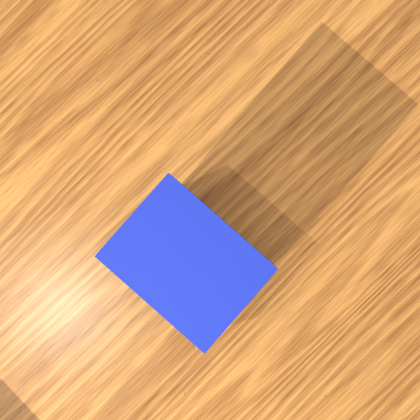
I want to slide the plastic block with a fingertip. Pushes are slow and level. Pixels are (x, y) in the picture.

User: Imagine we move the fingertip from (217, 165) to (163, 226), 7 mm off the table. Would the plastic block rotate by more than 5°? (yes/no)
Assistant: yes
